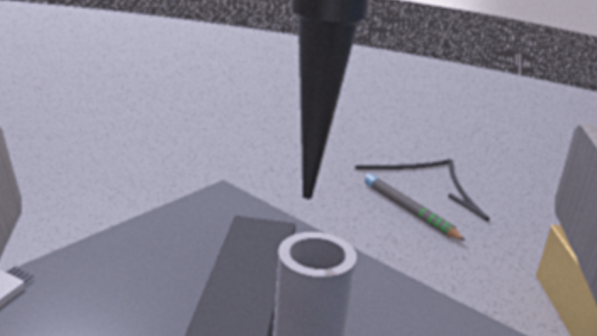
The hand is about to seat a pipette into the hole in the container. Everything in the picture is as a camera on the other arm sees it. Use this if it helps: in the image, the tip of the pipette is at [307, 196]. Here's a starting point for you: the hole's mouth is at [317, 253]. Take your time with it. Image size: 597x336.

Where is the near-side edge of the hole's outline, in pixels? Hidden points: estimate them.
[316, 269]
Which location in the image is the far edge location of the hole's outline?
[318, 237]
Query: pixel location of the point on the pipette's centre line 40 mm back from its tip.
[328, 17]
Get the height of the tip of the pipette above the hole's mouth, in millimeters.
12.1 mm
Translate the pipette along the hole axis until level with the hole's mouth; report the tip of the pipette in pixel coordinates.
[303, 243]
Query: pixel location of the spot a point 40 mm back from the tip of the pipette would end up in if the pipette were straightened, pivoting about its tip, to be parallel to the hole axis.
[323, 14]
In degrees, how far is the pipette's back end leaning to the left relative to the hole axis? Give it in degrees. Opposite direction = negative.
-2
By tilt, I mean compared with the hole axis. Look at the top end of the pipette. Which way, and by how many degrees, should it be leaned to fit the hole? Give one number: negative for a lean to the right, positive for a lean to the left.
+2°
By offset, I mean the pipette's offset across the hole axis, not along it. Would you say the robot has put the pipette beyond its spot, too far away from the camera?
Yes
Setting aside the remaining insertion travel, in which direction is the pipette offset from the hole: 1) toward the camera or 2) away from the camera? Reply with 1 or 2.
2
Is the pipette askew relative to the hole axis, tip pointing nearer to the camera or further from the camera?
Further
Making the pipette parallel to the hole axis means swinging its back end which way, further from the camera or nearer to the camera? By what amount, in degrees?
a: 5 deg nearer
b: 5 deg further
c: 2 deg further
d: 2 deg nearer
c
